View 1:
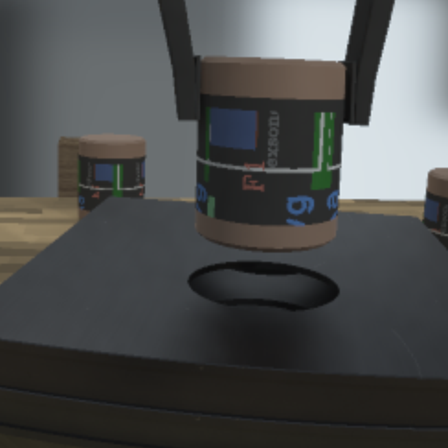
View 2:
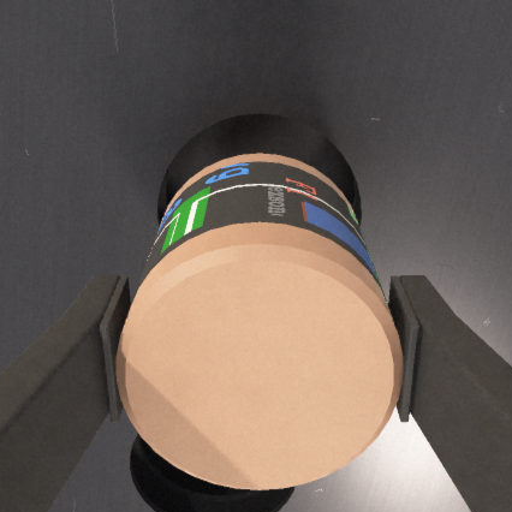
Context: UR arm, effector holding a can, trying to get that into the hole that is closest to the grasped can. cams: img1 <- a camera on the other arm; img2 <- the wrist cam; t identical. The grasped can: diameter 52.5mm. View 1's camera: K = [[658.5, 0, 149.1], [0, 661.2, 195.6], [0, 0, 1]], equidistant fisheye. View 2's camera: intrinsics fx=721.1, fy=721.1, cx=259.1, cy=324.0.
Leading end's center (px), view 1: (265, 233)
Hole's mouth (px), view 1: (263, 283)
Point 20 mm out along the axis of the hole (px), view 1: (267, 231)
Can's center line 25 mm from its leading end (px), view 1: (268, 166)
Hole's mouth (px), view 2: (259, 217)
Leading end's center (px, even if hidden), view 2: (259, 252)
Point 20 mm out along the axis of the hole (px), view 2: (258, 243)
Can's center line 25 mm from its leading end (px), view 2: (259, 293)
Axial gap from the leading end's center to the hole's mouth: 18.4 mm
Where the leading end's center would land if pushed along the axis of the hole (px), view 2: (260, 227)
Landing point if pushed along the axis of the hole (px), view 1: (261, 281)
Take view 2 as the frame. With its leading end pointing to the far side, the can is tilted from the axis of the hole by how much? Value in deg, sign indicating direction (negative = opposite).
0
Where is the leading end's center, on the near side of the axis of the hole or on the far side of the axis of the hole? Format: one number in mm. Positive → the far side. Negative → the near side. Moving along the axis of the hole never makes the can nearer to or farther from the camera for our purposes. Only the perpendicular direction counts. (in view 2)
3.0
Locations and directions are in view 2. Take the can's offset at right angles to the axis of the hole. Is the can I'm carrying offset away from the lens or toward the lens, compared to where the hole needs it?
It's offset away from the lens.
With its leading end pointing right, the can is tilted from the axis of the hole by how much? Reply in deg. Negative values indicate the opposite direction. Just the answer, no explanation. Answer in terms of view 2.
-1
